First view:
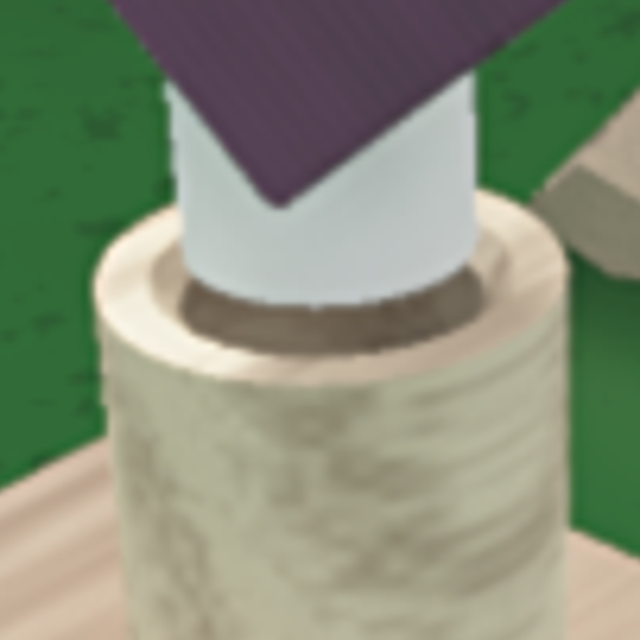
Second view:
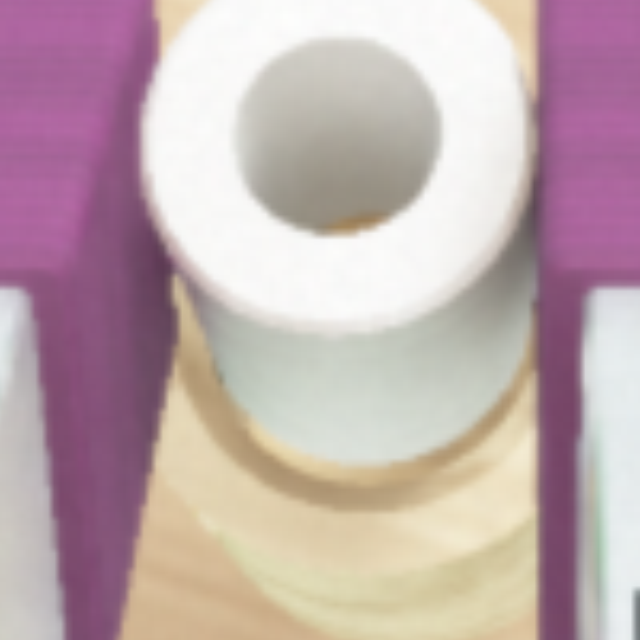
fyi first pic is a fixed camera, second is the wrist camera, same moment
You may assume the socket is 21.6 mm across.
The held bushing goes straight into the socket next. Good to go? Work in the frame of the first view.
Yes. It's lined up and straight, so push it straight in.
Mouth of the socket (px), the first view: (330,271)
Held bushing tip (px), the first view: (329,242)
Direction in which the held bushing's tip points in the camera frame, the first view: [0.06, 0.86, 0.50]
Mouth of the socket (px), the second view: (372,306)
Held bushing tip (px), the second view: (369,299)
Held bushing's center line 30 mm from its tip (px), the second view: (339,145)
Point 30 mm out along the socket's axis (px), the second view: (329,170)
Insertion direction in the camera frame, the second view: [0.02, 0.42, 0.91]
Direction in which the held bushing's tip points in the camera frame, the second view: [0.00, 0.44, 0.90]
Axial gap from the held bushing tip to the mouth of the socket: 2 mm
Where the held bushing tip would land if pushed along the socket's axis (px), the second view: (372,307)
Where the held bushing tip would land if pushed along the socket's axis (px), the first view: (331,271)
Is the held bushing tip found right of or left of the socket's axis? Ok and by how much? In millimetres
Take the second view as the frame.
0 mm
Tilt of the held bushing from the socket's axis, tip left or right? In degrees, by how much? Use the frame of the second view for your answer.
Left, 1°
